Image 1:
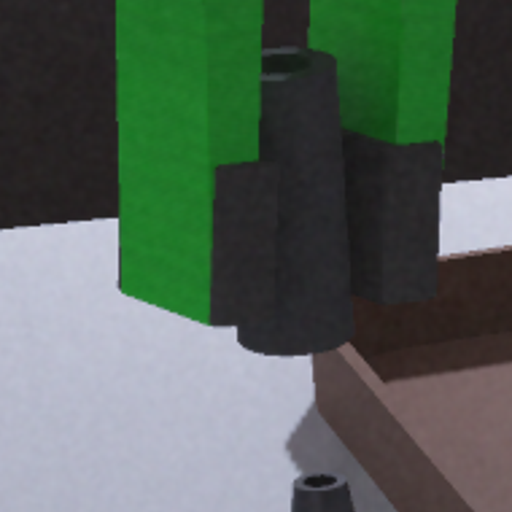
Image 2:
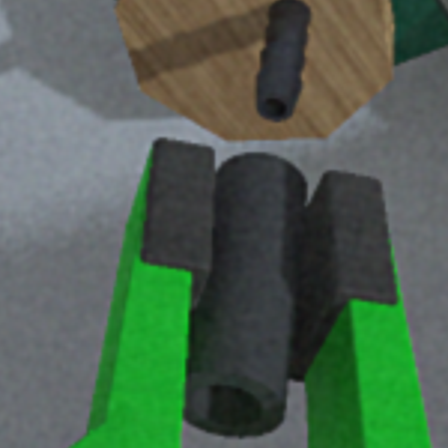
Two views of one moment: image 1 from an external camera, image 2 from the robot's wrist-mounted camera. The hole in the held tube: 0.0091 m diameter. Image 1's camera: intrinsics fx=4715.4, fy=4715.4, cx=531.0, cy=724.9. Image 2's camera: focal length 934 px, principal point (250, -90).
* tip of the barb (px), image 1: (319, 481)
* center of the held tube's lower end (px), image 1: (295, 337)
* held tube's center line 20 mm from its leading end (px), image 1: (285, 183)
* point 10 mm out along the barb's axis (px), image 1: (313, 406)
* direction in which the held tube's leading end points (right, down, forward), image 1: [0.05, 0.91, 0.40]
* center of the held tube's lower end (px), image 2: (261, 183)
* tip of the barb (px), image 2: (274, 107)
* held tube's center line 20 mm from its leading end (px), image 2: (243, 298)
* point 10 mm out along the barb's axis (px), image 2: (267, 150)
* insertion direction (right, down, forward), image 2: [0.14, -0.53, 0.84]
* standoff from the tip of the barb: 18.8 mm
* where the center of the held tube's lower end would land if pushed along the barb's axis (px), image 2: (275, 99)
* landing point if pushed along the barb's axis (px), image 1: (307, 478)
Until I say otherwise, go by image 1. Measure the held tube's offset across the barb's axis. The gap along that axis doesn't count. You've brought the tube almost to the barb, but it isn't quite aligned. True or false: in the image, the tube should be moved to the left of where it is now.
False
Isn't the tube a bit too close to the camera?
No
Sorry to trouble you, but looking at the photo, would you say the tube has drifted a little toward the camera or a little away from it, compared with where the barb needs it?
away
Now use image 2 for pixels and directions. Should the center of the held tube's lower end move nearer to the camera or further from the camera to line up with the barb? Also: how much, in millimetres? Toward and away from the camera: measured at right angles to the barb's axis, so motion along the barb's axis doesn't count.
1.9 mm further
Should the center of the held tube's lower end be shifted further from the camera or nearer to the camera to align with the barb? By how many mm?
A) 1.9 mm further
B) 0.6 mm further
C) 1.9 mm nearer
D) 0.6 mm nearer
A
